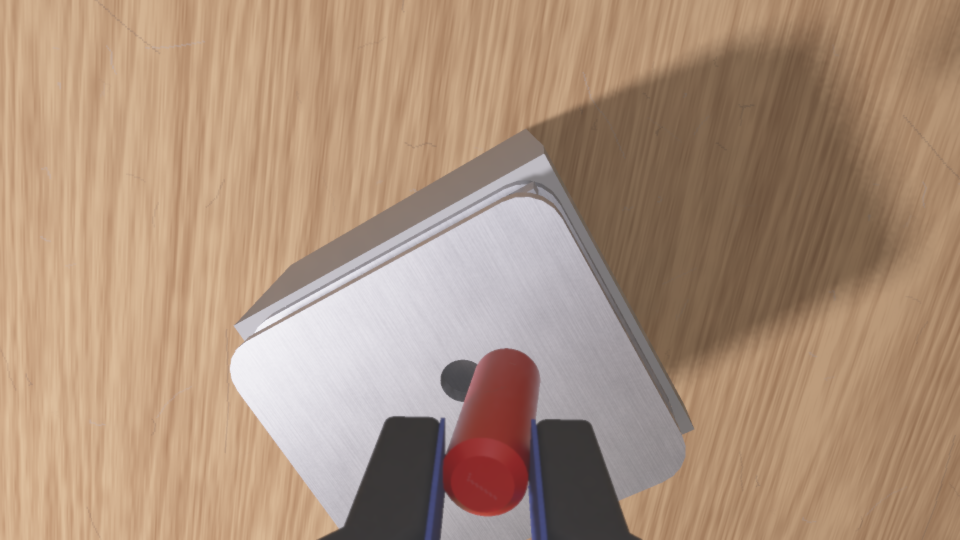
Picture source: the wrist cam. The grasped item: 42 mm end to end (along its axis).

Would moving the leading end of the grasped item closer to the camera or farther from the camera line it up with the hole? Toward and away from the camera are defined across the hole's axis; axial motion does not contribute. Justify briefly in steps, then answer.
Leading end at [508, 375], hole at [463, 381]
Gap along the axis ≈ 53.7 mm
Pushed straight in, it lands at [514, 289]
Its miss has a component of 98.5 px closer to the camera
Scale that way ≈ 3.12 px/mm
Offset = 98.5 / 3.12 = 31.6 mm
Final answer: farther

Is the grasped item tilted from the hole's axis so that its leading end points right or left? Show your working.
Leading end at [508, 375]
30 mm back along its center line: [491, 445]
If it were straight, that would be at [501, 454]
The difference has a component of 11.6 px left
At about 5.79 px/mm, that's 11.6 / 5.79 = 2.0 mm
Its back end leans asin(2.0 / 30) = 4° that way, so its leading end points right
Final answer: right

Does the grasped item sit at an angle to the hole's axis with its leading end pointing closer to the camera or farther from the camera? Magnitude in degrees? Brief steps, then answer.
If it were straight, the grasped item would be seen about 27° from end-on
It's seen about 24° from end-on
Its back end leans 27 - 24 = 3° closer to the camera, so its leading end points farther from the camera
Final answer: 3 degrees farther

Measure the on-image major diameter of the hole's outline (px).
47

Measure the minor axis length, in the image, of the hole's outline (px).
42

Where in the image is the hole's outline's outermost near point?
[466, 359]

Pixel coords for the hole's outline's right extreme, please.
[487, 384]

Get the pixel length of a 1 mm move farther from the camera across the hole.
3.0

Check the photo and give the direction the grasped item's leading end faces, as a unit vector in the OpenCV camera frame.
[0.13, -0.26, 0.96]

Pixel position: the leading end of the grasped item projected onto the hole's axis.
[441, 490]
